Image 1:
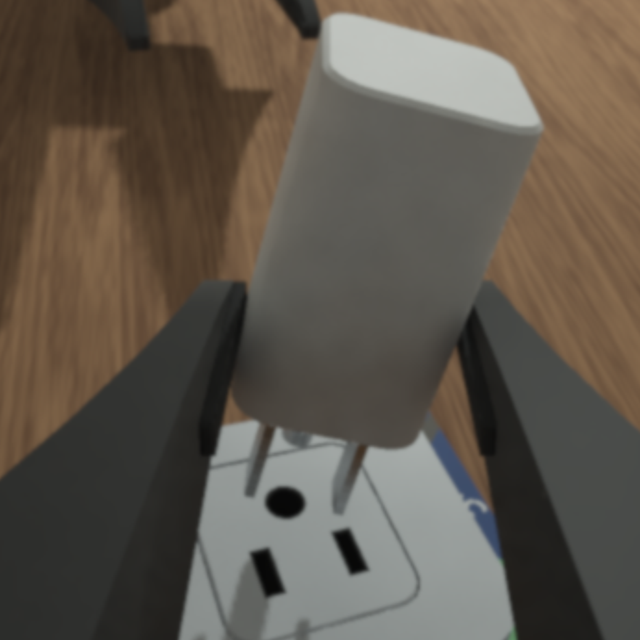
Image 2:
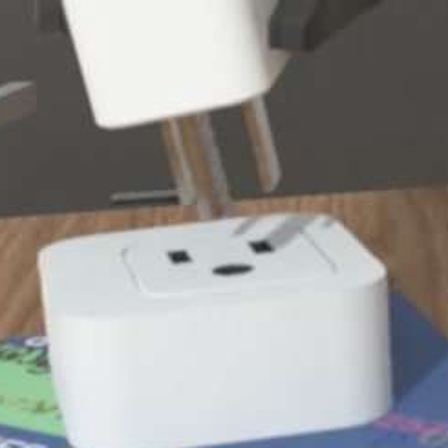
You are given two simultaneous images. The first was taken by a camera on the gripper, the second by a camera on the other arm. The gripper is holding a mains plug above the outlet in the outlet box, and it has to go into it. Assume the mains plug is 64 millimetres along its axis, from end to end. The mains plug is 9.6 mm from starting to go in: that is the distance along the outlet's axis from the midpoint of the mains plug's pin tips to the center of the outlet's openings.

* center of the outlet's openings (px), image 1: (297, 532)
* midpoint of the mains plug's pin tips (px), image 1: (294, 465)
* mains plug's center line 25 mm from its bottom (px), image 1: (340, 329)
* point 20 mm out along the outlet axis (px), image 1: (311, 436)
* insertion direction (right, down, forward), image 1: [-0.12, 0.85, 0.52]
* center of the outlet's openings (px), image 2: (225, 260)
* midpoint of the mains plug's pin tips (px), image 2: (225, 204)
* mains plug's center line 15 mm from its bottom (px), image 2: (200, 105)
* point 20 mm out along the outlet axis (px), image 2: (215, 128)
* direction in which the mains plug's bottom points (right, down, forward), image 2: [0.25, 0.89, 0.37]
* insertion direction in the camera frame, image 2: [0.09, 0.93, 0.34]
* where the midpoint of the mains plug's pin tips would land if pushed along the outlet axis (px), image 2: (230, 267)
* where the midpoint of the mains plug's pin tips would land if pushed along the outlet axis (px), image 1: (288, 509)
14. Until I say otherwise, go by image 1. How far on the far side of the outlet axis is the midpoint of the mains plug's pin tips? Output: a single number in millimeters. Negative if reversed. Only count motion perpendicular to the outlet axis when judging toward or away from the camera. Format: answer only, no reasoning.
4
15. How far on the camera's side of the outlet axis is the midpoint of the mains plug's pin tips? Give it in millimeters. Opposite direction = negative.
-4
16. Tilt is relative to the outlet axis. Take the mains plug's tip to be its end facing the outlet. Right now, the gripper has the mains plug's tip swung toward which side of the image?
Left
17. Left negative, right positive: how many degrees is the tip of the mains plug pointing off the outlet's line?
-8°
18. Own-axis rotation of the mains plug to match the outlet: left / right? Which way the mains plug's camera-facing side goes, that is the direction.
right
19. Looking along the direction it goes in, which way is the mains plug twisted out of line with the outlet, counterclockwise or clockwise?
It's twisted 21° clockwise out of line.
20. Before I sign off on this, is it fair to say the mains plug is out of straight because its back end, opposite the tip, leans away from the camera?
Yes
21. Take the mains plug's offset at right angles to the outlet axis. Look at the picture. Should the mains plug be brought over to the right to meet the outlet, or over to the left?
right
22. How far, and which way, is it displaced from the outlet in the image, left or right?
2 mm left
